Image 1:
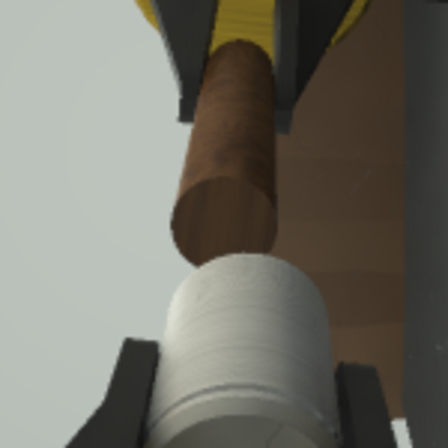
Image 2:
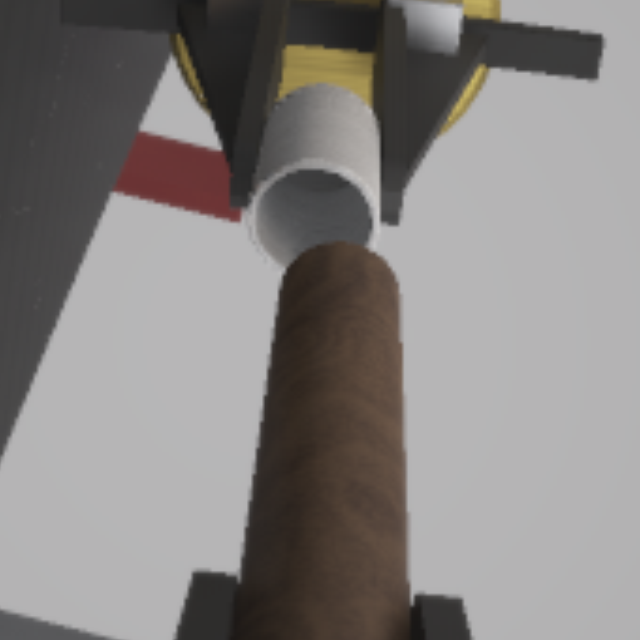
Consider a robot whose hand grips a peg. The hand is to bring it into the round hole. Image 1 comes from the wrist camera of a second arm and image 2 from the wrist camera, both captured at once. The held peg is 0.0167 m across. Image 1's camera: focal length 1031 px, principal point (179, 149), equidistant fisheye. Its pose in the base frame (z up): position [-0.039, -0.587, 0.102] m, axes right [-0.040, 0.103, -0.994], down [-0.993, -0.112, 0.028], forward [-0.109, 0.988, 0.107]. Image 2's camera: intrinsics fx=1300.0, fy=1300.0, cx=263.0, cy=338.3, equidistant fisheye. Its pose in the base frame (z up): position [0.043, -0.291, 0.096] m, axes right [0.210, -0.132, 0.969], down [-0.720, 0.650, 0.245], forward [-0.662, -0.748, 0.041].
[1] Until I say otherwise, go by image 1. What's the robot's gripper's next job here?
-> Move the peg 4.4 mm right and 2.8 mm away from the camera. Then slide it straight in.
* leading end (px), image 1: (224, 226)
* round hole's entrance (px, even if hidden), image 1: (247, 325)
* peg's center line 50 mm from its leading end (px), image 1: (234, 129)
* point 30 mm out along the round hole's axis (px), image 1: (251, 240)
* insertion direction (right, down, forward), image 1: [-0.08, 0.29, -0.95]
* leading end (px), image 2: (339, 296)
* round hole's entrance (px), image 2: (313, 222)
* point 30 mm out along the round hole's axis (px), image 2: (304, 317)
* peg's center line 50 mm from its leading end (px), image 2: (327, 515)
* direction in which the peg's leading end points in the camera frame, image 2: [0.07, -0.49, 0.87]
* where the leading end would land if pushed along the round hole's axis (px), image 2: (343, 211)
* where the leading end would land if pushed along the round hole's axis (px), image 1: (215, 304)
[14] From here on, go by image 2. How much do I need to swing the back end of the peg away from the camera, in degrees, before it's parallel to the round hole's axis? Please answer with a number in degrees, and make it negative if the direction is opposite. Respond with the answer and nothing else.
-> 2
